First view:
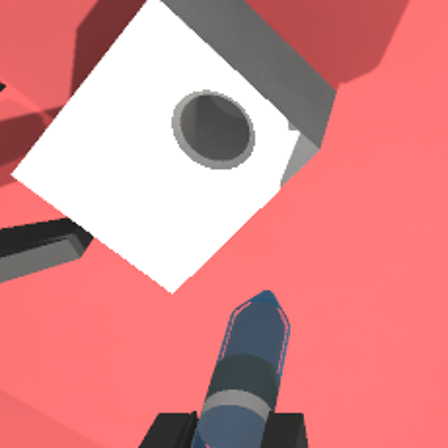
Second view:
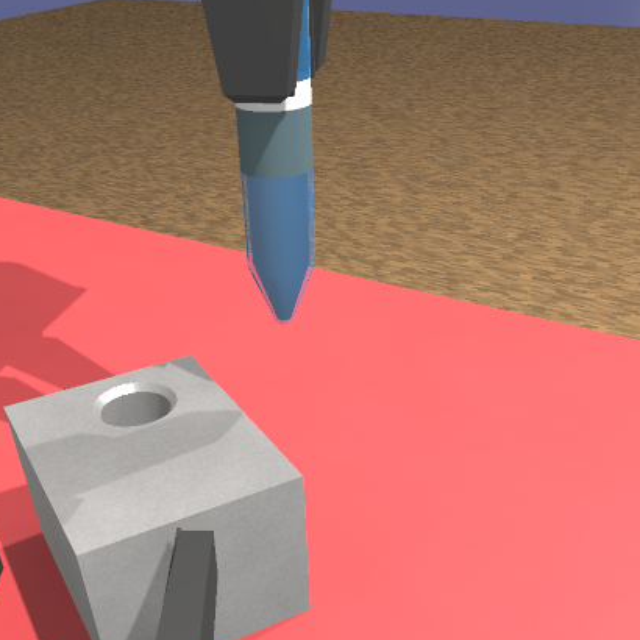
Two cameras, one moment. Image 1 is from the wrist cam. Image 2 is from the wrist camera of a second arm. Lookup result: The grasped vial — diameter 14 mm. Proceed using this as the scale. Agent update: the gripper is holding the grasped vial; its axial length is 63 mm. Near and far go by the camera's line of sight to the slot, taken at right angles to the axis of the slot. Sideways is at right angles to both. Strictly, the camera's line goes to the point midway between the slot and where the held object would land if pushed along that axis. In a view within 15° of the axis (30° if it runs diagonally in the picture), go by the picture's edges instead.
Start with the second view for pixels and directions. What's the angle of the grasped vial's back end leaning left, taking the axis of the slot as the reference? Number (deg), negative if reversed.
-1
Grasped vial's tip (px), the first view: (267, 295)
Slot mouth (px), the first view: (213, 131)
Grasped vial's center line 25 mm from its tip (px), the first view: (251, 360)
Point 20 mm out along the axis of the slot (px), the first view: (192, 169)
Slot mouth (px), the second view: (134, 403)
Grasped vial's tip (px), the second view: (284, 321)
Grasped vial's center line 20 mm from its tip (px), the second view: (279, 228)
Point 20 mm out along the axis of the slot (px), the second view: (118, 322)
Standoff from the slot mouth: 1.80 cm
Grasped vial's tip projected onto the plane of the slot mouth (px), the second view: (288, 393)
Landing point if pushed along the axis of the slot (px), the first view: (279, 257)
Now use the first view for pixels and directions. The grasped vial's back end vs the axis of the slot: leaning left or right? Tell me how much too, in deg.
2° right
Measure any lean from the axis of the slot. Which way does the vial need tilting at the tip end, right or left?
Right
